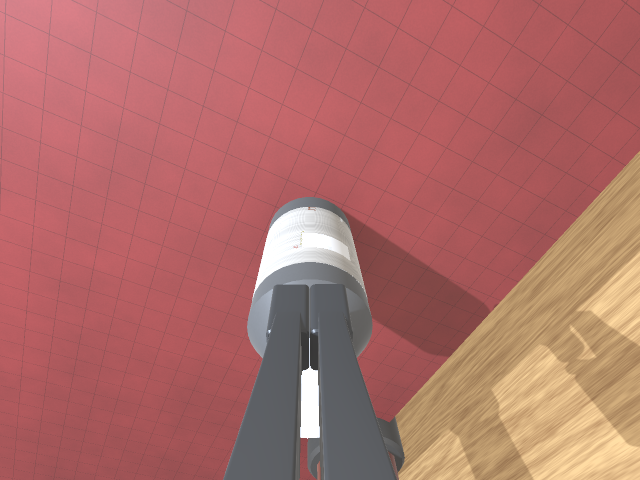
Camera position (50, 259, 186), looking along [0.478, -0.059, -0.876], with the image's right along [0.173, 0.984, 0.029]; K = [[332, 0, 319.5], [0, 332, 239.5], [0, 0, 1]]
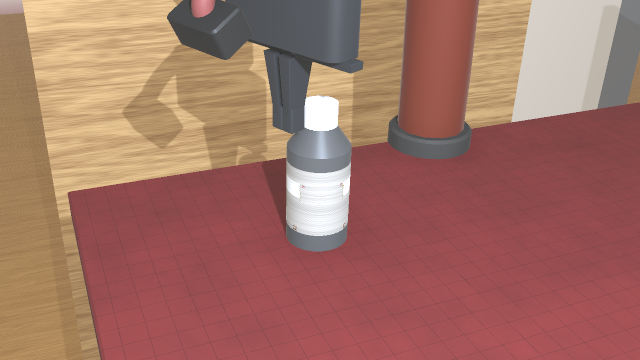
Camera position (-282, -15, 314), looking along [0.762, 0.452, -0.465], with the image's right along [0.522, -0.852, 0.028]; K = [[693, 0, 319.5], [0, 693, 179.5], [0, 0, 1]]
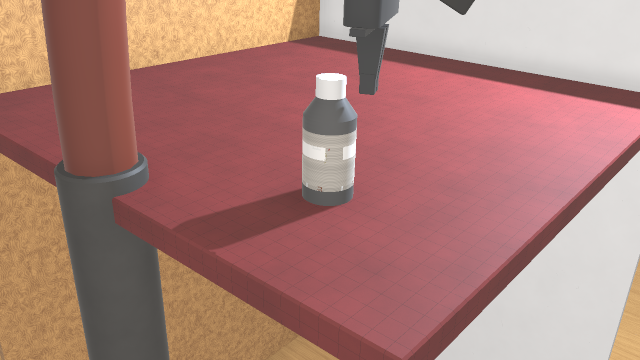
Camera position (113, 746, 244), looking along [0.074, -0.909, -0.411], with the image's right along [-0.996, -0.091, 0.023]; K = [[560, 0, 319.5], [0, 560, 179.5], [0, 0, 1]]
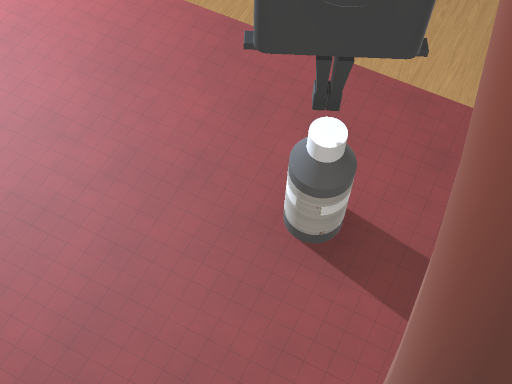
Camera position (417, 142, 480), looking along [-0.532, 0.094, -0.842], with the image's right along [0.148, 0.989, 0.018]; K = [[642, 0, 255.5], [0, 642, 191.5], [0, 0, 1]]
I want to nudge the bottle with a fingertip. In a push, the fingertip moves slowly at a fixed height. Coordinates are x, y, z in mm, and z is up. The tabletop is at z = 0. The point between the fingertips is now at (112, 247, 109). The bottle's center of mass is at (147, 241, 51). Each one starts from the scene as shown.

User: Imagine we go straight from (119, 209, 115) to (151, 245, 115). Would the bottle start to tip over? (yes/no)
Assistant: yes

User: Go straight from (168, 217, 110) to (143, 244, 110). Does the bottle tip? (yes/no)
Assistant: yes

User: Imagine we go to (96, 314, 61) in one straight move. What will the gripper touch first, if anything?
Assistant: Nothing

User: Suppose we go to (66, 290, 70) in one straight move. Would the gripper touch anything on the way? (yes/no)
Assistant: no
